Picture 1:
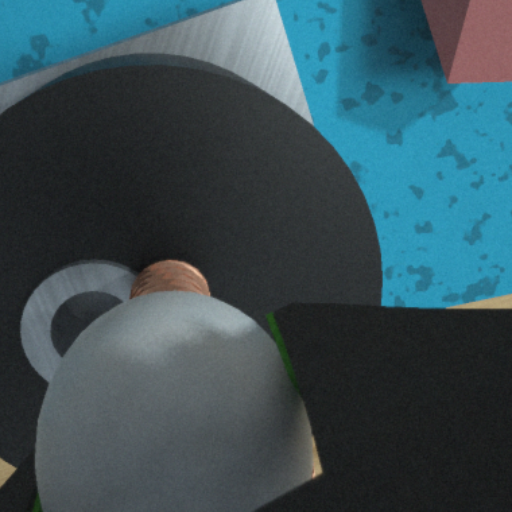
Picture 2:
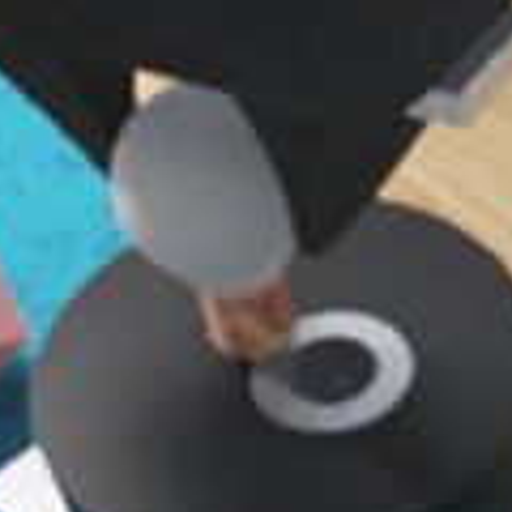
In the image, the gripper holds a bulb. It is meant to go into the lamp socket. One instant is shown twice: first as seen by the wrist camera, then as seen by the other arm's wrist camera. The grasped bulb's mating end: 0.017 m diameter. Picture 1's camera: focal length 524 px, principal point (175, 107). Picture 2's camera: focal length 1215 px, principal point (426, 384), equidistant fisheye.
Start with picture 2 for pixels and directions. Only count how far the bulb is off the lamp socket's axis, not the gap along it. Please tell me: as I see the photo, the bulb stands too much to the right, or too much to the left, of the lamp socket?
Too much to the left
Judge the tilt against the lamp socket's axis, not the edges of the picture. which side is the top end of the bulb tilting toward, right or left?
left
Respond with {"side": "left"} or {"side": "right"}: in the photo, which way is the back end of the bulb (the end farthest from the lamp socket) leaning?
{"side": "left"}
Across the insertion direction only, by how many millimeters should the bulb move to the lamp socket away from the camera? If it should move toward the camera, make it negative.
-12.8 mm
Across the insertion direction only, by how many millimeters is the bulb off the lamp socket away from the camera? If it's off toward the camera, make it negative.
+12.8 mm
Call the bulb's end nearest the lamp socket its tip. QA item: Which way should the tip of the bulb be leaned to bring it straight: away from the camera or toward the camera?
The tip should be leaned 2° toward the camera.
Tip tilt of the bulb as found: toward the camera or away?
As found, the tip is tilted 2° away from the camera.
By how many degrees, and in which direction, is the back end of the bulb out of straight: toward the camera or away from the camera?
2°, toward the camera
